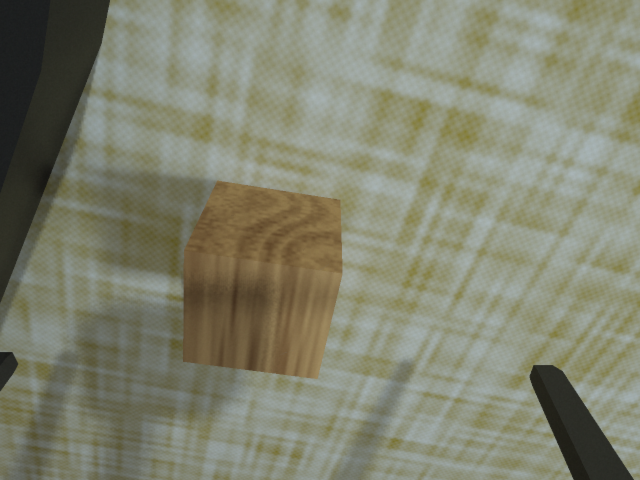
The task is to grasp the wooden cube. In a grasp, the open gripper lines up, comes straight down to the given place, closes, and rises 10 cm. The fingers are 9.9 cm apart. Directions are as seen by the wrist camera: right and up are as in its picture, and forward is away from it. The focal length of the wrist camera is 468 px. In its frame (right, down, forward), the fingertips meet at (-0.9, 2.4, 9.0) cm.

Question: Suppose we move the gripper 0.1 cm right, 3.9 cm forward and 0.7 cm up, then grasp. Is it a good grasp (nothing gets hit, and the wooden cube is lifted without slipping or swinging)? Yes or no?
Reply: Yes

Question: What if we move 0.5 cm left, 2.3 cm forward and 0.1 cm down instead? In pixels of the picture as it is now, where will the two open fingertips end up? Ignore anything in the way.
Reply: (56, 338) and (465, 348)

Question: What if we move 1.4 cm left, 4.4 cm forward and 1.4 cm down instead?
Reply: (67, 369) and (413, 377)
